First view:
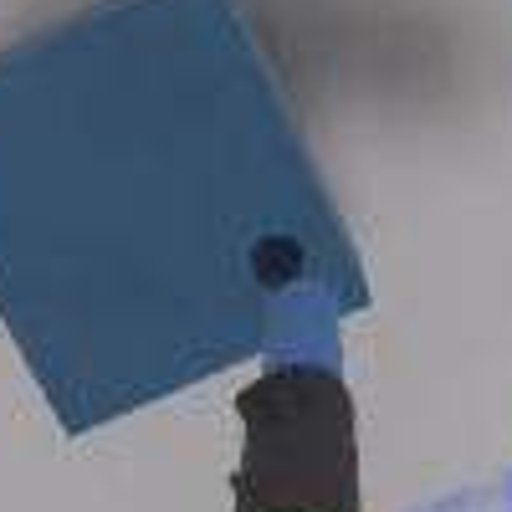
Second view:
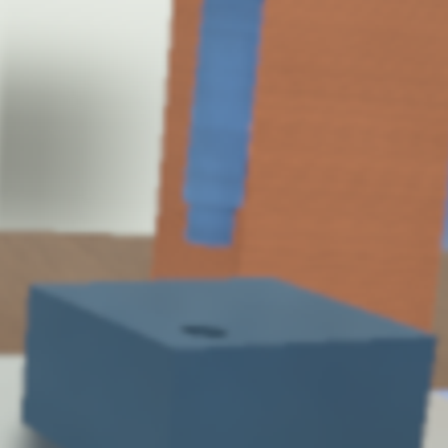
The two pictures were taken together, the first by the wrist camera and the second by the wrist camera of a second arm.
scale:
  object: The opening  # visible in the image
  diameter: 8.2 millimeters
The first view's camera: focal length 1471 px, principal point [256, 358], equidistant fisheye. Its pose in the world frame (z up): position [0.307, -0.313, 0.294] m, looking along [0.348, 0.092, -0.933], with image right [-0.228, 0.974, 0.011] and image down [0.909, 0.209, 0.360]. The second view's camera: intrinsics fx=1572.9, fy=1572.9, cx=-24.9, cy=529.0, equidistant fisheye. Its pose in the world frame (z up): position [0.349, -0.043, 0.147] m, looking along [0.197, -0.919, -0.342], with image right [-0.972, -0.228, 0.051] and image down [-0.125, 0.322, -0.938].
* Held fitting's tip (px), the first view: [304, 303]
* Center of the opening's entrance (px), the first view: [278, 262]
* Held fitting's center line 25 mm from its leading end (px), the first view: [302, 366]
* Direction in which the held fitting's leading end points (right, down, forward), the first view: [0.04, -0.33, 0.94]
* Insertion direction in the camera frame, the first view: [-0.01, -0.36, 0.93]
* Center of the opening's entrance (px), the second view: [204, 331]
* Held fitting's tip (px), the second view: [208, 243]
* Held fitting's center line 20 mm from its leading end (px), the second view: [221, 118]
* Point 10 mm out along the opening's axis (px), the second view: [209, 271]
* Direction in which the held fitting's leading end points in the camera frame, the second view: [-0.08, 0.95, 0.29]
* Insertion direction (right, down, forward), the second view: [-0.05, 0.94, 0.34]
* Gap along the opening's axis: 1.5 cm
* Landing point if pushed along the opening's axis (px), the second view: [200, 335]
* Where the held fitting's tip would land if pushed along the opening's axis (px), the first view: [299, 269]
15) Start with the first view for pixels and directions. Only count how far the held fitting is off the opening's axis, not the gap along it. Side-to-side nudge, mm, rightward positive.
-3 mm
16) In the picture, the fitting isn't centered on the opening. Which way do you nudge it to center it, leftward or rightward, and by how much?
Leftward, 3 mm
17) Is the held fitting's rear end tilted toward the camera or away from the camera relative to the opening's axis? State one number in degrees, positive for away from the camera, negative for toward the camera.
-2
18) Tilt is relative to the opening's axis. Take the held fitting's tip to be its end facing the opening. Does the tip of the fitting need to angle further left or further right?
Further left
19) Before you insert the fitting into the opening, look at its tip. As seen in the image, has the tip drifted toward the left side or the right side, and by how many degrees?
The right side, 3 degrees
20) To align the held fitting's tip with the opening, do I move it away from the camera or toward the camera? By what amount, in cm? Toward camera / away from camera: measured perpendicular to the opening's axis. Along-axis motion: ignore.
0.1 cm toward
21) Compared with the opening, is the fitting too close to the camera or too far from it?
Too far
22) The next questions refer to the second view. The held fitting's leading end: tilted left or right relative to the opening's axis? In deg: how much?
1° left
